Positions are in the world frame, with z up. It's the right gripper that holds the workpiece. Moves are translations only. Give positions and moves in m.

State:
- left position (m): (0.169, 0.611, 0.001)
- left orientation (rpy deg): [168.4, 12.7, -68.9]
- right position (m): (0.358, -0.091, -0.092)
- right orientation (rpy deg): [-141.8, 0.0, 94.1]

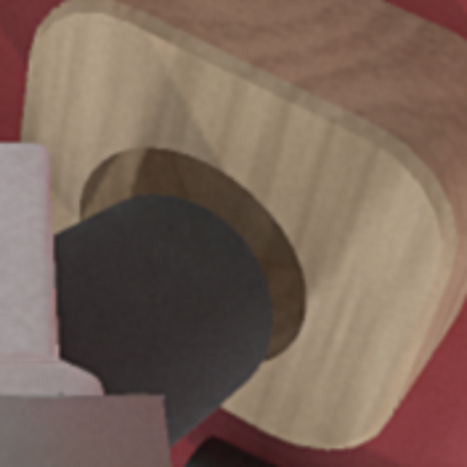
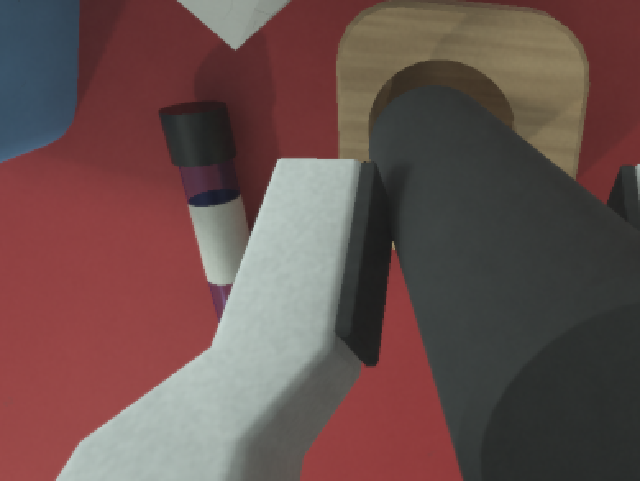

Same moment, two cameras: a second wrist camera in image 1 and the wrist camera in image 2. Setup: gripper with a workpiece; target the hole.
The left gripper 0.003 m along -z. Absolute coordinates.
(0.169, 0.611, -0.002)
